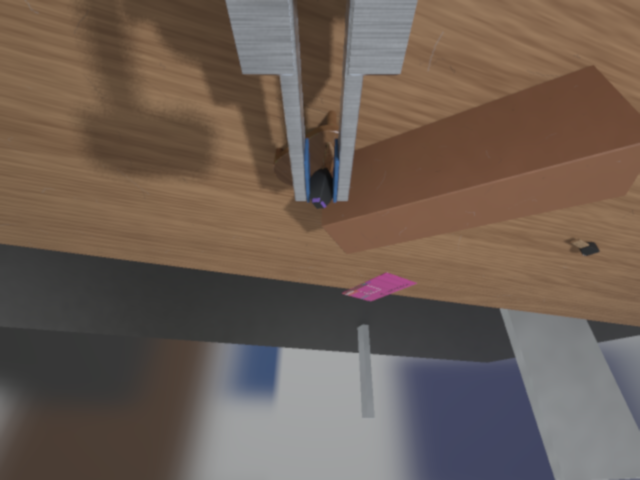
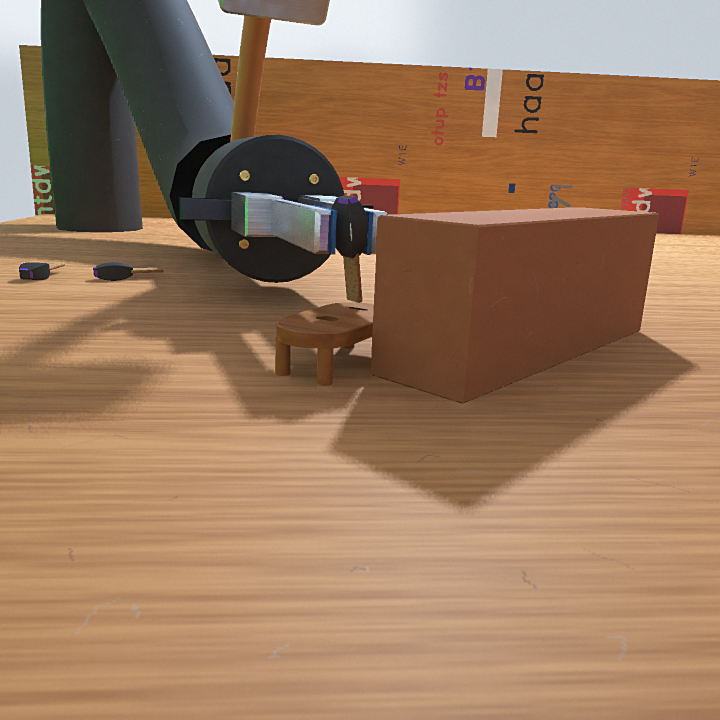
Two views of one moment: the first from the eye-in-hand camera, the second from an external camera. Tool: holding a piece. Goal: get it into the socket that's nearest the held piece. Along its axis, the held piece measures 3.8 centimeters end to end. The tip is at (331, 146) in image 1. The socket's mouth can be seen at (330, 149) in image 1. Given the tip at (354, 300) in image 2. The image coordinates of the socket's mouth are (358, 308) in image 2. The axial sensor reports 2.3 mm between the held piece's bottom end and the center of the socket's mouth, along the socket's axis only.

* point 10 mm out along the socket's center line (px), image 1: (330, 161)
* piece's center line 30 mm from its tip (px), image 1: (320, 192)
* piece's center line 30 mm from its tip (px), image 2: (348, 219)
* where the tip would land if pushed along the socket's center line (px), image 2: (354, 306)
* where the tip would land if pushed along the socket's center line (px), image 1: (331, 143)

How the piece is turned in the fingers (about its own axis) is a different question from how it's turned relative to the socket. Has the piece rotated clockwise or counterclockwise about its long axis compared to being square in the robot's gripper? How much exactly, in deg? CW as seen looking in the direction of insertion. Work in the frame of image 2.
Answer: counterclockwise, 25 deg

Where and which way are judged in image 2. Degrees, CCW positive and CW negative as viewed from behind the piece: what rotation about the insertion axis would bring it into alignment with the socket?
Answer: 15°

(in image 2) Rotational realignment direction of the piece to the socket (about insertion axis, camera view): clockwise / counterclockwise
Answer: counterclockwise

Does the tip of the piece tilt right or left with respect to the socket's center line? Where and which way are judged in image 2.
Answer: right

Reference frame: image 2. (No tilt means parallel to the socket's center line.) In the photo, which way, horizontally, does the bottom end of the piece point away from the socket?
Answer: Right

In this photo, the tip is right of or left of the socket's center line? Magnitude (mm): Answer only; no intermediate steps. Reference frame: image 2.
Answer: left, 1.4 mm

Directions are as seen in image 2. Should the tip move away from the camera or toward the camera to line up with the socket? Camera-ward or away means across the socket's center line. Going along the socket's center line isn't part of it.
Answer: toward

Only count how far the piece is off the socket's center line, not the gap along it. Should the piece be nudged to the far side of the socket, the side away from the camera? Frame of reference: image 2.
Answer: No

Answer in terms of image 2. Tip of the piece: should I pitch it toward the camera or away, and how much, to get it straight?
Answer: Toward, 9°

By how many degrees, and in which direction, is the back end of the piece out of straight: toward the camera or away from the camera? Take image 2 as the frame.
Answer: 9°, toward the camera
